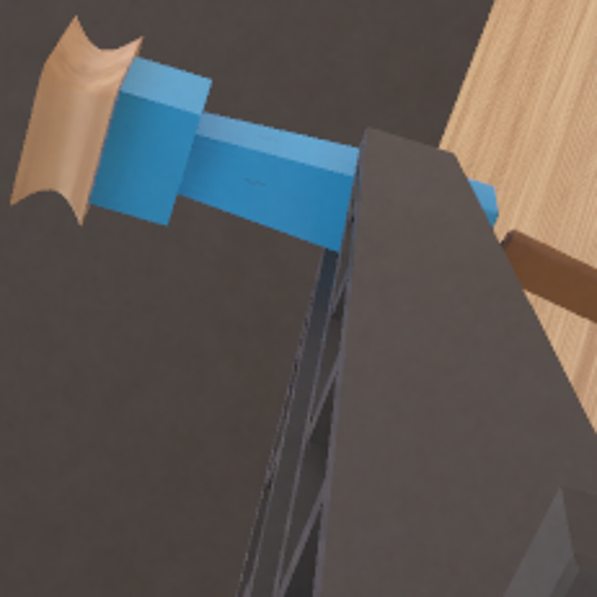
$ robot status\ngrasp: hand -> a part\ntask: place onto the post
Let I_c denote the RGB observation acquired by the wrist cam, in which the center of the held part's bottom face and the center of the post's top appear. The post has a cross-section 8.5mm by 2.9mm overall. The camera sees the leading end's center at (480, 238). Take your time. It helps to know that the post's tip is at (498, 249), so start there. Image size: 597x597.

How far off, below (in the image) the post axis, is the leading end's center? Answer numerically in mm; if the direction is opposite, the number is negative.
-0.3

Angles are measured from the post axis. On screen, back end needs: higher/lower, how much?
Higher, 9°

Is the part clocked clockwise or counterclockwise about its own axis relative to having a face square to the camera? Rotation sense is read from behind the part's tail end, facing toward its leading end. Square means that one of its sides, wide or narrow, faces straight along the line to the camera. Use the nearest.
clockwise

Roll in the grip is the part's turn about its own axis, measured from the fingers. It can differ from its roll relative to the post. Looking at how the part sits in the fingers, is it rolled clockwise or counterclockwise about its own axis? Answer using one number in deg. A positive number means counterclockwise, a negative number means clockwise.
0
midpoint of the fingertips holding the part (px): (388, 198)
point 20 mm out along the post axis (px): (384, 195)
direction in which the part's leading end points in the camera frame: [0.95, 0.29, 0.15]
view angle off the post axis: 76 deg
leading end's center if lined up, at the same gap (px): (479, 240)
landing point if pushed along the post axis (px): (499, 247)
